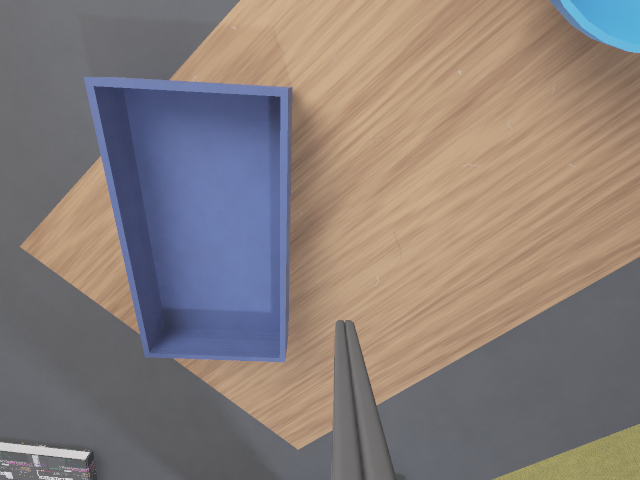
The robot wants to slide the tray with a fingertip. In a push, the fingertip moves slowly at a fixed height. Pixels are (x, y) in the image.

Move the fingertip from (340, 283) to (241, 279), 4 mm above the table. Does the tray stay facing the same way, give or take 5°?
No
